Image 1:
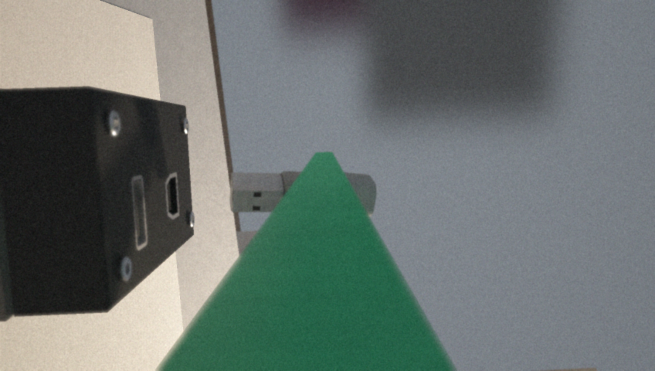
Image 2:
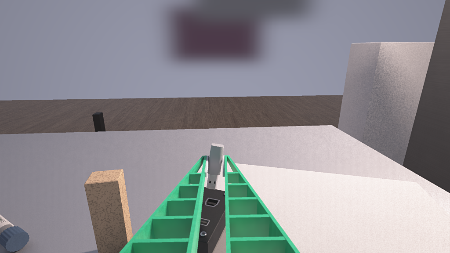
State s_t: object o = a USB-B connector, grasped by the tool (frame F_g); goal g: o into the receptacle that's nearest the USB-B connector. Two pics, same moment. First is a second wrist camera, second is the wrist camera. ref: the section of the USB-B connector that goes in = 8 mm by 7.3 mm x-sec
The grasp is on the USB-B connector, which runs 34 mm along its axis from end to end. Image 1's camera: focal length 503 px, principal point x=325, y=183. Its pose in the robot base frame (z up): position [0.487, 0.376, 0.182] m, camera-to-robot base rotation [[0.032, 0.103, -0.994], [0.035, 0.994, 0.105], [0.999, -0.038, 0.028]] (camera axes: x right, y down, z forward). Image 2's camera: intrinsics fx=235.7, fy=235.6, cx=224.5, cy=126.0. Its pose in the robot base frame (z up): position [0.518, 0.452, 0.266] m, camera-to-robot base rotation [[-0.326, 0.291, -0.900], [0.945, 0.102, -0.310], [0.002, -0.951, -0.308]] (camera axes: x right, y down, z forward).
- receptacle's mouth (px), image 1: x=172, y=196
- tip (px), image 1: x=231, y=194
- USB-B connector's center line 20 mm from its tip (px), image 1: x=314, y=194
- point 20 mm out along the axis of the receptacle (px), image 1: x=257, y=193
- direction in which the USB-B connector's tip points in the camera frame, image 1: [-0.97, -0.01, -0.25]
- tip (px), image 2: x=211, y=187
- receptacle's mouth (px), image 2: x=211, y=202
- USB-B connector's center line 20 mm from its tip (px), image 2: x=215, y=163
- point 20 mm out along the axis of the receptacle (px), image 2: x=211, y=180
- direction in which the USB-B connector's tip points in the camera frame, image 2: [-0.14, 0.98, 0.13]
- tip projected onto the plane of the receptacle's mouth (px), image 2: x=211, y=202
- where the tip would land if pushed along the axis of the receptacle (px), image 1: x=172, y=196

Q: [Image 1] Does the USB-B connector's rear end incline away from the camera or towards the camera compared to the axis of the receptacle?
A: away

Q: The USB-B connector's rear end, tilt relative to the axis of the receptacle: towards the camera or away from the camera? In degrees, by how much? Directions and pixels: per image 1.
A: 13° away

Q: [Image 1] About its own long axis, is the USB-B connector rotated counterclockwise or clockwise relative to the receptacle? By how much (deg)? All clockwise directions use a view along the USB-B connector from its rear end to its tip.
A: 20° counterclockwise

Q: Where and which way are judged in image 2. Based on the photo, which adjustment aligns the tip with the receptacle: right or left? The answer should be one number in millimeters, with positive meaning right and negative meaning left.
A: 0.0

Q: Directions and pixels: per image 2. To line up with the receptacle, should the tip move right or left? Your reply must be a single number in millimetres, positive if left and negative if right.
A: 0.0

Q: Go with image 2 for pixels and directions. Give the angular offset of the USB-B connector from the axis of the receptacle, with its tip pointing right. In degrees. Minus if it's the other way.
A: -9

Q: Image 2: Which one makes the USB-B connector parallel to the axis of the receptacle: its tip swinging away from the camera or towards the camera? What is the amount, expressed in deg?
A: 10° away

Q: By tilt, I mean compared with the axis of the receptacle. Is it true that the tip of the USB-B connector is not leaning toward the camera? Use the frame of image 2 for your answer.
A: No
